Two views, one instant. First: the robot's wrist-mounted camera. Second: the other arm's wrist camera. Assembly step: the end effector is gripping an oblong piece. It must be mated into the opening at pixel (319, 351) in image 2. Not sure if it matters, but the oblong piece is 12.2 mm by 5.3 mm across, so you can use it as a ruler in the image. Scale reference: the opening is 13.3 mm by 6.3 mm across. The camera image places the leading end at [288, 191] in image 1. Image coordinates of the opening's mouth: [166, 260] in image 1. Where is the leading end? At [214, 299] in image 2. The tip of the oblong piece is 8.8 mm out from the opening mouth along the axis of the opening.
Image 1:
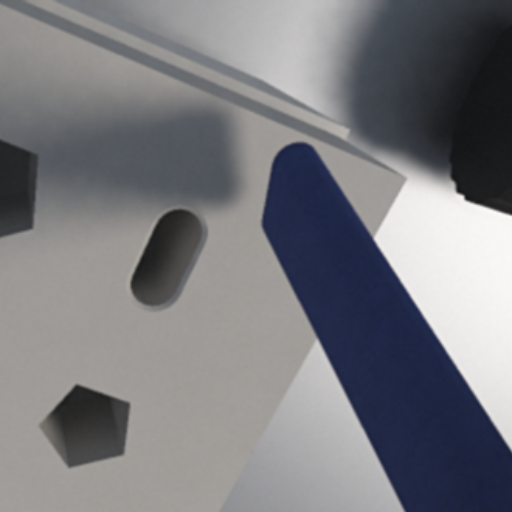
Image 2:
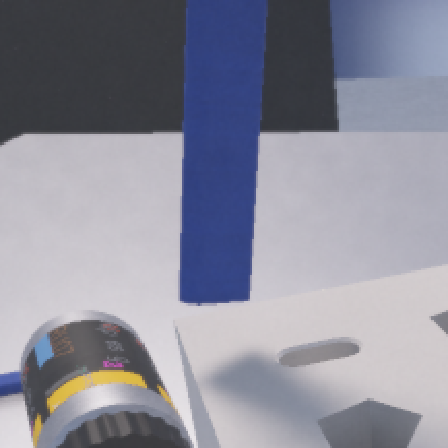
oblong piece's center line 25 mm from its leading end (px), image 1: [360, 317]
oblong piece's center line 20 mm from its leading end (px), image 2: [220, 164]
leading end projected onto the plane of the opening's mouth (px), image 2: [222, 350]
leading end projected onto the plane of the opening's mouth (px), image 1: [269, 175]
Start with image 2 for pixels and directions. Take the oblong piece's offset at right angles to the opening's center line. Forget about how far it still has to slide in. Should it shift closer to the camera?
Yes
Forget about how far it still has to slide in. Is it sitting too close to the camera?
No
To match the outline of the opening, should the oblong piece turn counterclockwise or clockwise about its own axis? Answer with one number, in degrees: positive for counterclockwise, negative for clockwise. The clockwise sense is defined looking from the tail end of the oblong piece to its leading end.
-22.6
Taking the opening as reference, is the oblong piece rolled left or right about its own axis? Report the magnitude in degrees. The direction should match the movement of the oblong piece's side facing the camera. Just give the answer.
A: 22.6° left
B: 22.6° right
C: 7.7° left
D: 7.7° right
B
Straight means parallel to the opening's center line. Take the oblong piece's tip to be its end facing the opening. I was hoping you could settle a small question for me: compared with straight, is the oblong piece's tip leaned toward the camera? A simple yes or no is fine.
Yes
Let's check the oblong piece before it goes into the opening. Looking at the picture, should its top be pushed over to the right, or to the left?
Left
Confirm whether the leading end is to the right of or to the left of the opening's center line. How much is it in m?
0.015 m left
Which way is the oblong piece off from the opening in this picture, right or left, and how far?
Left, 15 mm
